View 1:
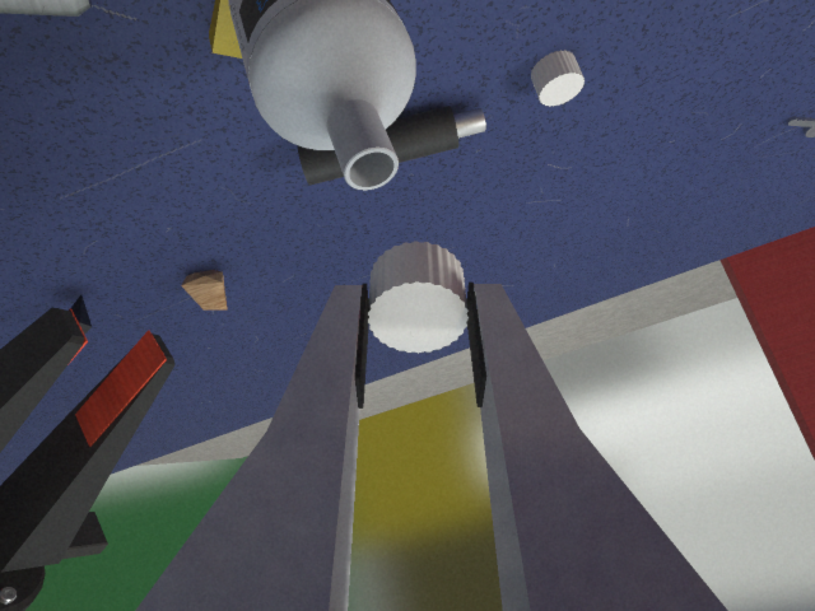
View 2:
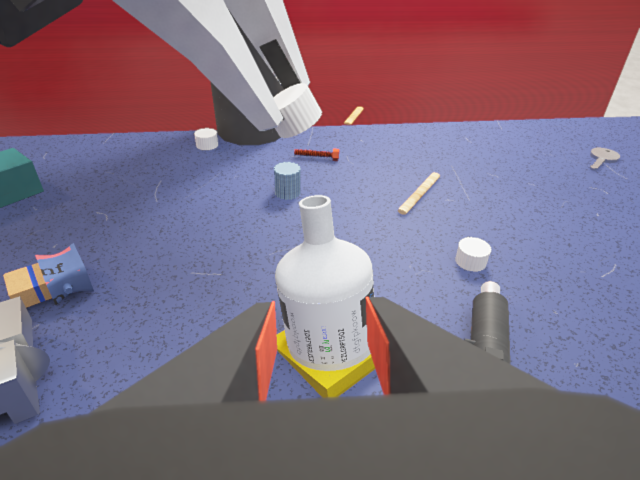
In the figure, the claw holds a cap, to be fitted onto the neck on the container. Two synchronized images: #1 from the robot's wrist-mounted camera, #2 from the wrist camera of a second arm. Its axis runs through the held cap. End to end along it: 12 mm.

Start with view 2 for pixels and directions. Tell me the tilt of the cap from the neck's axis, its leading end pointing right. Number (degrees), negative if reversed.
22

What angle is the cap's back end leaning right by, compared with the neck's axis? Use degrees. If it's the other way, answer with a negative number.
-22

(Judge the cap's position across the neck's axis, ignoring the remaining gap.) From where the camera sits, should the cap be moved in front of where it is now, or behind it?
in front

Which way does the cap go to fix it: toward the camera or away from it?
Toward the camera, 0.9 mm.

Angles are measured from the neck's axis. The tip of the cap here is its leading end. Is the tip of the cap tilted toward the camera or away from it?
away

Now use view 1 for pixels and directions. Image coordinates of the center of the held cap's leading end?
[416, 278]

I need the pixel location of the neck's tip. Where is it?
[371, 170]

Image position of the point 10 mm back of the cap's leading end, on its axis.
[417, 312]

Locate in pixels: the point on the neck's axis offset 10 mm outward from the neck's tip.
[383, 200]

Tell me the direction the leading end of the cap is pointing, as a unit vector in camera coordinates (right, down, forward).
[-0.01, -0.68, 0.73]

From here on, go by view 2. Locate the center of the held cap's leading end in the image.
[300, 123]

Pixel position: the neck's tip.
[314, 201]

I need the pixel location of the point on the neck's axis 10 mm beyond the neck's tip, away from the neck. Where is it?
[311, 180]

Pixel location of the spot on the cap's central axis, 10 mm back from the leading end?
[287, 102]

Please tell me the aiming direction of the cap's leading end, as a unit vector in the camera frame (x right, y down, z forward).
[0.47, 0.70, 0.54]

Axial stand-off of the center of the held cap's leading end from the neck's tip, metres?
0.0345 m

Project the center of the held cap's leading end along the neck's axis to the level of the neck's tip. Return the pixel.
[310, 201]

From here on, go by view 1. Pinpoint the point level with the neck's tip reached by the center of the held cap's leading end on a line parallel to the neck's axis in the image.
[371, 164]

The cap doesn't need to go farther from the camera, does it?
Yes, it does.
